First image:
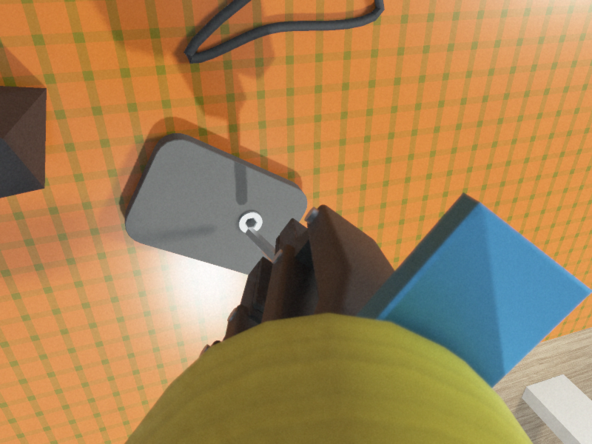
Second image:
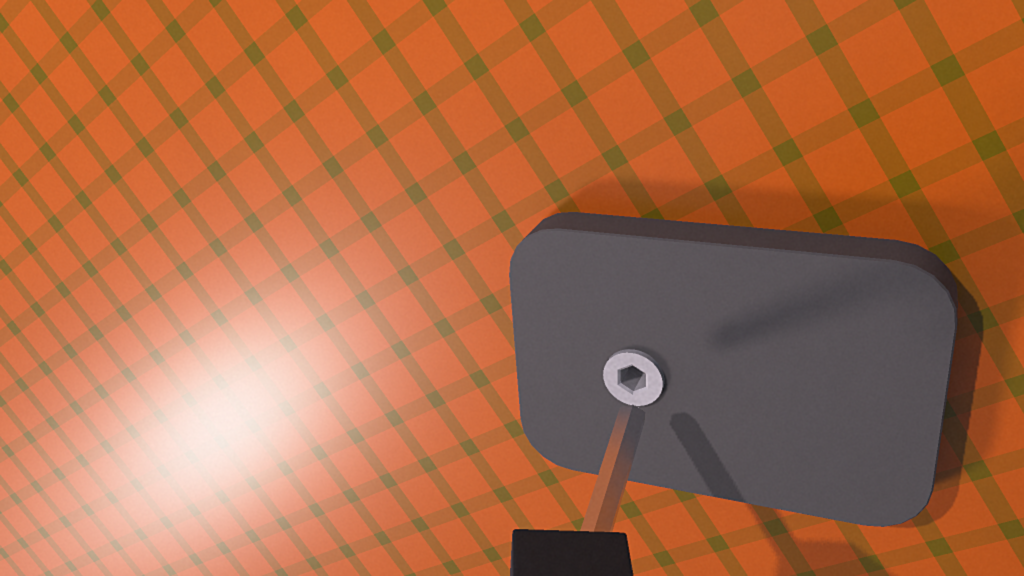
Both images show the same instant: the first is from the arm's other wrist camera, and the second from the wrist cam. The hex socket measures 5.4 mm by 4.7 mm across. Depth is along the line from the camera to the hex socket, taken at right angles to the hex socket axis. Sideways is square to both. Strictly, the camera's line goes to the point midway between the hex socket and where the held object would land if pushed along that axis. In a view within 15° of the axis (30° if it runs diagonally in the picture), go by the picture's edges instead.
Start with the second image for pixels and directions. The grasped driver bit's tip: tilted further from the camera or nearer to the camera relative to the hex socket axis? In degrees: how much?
nearer, 11°
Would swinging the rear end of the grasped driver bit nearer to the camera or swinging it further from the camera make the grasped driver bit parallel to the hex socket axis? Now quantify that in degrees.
nearer, 11°
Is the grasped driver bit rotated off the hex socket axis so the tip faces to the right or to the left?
left
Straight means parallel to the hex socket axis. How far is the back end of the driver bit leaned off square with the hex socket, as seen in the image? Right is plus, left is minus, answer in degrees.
8°
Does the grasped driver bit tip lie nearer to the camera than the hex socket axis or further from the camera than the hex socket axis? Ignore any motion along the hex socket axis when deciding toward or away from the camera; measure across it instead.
nearer
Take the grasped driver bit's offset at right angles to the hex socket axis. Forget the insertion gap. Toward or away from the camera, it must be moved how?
Away from the camera
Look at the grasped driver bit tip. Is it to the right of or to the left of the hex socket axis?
right
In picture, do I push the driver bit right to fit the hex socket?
No
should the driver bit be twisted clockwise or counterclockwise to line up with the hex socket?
counterclockwise
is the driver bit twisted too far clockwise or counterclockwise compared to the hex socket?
clockwise
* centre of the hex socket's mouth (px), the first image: (250, 223)
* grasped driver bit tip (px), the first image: (250, 232)
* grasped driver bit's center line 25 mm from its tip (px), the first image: (269, 251)
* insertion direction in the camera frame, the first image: [-0.31, -0.50, 0.81]
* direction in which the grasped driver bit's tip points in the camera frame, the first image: [-0.37, -0.28, 0.88]
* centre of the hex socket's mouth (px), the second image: (632, 379)
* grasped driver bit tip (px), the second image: (632, 413)
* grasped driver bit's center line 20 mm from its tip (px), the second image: (603, 506)
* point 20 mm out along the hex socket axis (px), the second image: (597, 442)
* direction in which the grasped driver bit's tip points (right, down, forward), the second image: [0.31, -0.63, 0.71]
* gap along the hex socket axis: 10.5 mm
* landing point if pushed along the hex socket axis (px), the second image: (649, 381)
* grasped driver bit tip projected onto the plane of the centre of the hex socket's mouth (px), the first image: (244, 221)
